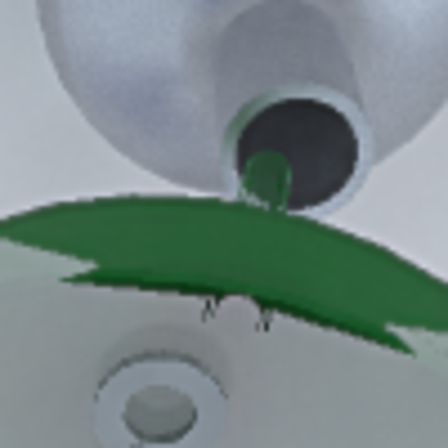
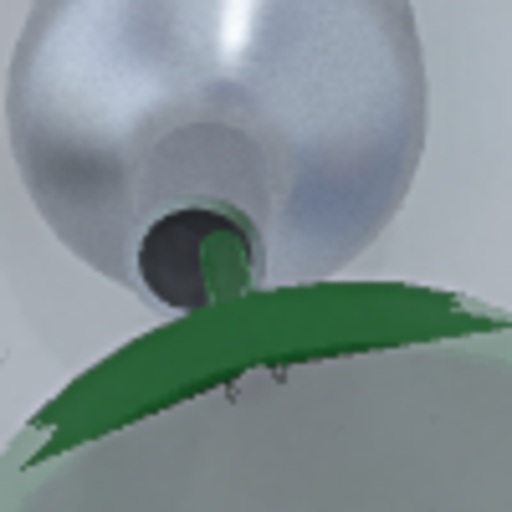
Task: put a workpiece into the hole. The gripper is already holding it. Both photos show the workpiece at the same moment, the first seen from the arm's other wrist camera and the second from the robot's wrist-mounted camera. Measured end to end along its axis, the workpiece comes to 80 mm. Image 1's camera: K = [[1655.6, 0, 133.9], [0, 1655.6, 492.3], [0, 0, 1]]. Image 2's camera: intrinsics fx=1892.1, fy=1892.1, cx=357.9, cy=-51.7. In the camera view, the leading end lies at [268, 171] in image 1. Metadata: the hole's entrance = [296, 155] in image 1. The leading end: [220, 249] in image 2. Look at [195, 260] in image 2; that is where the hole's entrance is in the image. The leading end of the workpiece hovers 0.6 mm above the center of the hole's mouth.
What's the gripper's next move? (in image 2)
Swing the workpiece's back end 9.8° left, pivoting on its leading end. Move the workpiece 2.8 mm left. Then guide it straight in.
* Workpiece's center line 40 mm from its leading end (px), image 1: [226, 364]
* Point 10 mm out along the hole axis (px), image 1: [304, 199]
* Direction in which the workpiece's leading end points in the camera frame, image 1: [0.16, -0.59, 0.79]
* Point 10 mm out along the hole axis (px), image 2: [190, 299]
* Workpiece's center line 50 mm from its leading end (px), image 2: [283, 488]
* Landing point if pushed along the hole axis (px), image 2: [221, 247]
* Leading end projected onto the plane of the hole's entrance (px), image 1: [267, 169]
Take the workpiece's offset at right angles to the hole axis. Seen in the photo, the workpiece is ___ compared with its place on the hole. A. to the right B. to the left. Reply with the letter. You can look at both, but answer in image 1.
B
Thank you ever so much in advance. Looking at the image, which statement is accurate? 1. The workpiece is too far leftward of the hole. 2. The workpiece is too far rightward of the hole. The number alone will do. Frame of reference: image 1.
1
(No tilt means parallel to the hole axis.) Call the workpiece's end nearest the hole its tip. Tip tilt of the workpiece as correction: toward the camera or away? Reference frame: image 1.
As correction, the tip should be tilted 3.4° toward the camera.
